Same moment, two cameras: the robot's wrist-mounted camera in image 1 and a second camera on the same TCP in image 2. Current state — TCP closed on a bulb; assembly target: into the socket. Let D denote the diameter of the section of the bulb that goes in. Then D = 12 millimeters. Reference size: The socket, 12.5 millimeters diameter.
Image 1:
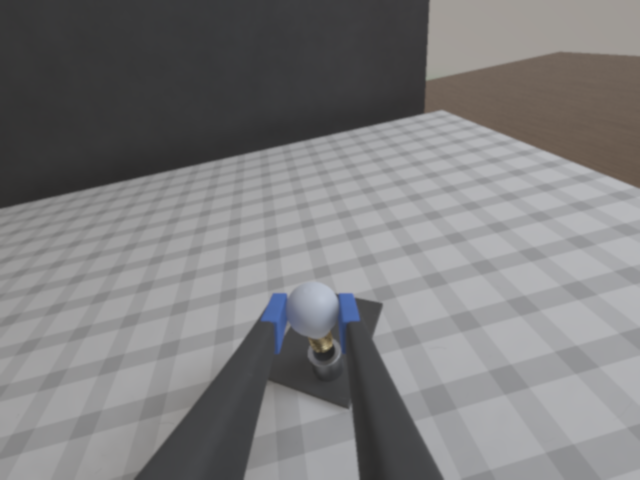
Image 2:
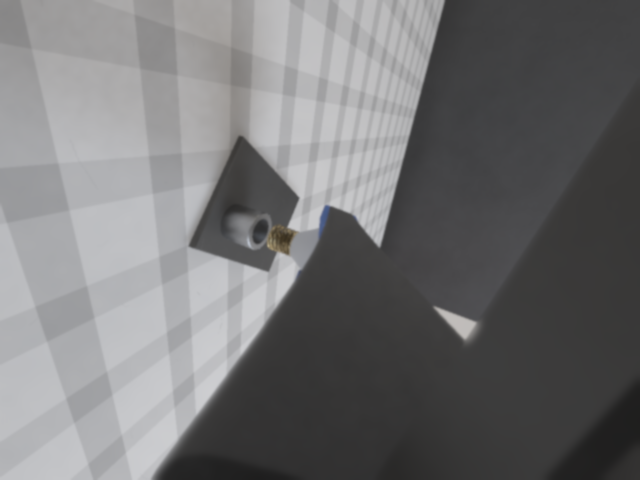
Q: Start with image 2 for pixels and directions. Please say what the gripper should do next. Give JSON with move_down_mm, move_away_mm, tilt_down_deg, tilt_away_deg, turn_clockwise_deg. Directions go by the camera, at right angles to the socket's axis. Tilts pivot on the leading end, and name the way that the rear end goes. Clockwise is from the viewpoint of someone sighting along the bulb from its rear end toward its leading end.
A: {"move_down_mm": 0.0, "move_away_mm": 0.0, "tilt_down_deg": 0, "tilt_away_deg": 0, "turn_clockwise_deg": 0}
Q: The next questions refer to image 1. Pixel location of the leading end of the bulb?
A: [321, 342]
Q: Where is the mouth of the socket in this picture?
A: [323, 350]
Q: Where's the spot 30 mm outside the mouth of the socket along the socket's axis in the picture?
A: [314, 314]
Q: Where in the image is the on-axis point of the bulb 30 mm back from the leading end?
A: [311, 303]
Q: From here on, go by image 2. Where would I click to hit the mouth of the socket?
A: [260, 231]
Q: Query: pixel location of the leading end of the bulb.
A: [274, 236]
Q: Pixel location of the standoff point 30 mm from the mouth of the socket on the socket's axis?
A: [318, 252]
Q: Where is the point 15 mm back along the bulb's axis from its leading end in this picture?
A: [303, 247]
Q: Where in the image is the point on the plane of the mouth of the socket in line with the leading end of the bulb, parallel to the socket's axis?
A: [260, 231]
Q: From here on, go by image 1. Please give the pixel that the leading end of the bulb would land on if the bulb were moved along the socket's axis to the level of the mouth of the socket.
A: [324, 350]
